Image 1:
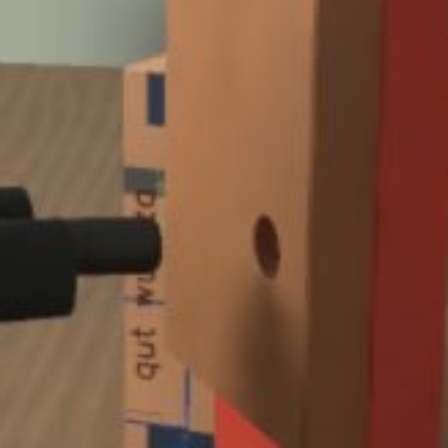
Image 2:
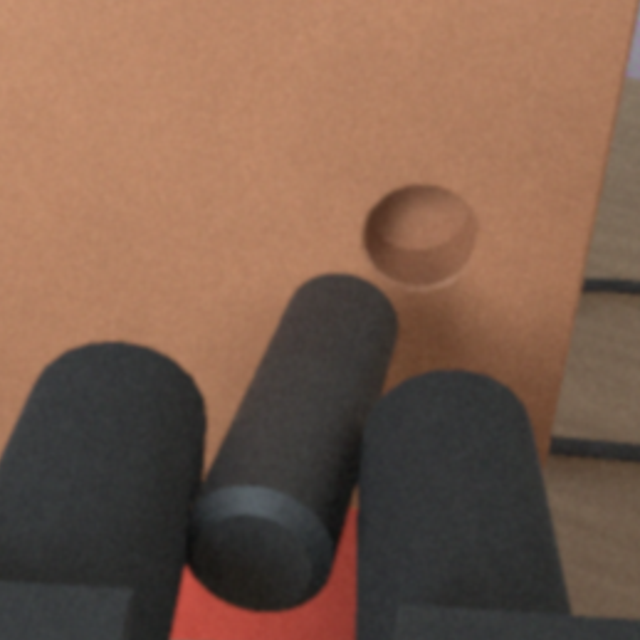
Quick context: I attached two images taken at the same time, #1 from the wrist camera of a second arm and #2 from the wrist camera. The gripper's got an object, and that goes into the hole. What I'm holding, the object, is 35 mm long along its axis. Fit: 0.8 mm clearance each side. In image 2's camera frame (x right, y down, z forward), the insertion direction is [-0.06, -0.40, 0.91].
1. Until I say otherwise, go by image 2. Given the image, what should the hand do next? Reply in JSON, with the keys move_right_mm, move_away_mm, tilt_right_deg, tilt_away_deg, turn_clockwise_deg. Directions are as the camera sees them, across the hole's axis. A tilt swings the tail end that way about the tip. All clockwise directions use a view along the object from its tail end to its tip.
{"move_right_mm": 8.0, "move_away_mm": 1.3, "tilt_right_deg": 9, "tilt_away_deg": 2, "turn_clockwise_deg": 0}
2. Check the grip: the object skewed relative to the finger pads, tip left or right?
Right
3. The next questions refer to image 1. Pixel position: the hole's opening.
(265, 249)
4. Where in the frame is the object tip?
(158, 245)
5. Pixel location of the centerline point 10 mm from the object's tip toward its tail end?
(104, 246)
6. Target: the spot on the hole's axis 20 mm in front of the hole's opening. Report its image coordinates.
(165, 257)
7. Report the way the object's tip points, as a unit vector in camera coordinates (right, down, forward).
[0.94, -0.04, 0.34]
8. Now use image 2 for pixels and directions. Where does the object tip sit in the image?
(344, 317)
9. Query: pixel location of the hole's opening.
(420, 238)
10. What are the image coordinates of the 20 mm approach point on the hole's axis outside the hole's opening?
(429, 334)
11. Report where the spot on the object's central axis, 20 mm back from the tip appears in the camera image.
(298, 439)
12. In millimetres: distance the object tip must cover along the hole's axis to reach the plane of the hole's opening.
19 mm
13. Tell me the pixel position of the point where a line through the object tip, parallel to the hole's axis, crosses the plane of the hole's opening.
(347, 230)
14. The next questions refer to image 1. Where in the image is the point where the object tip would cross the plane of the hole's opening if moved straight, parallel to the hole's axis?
(249, 237)
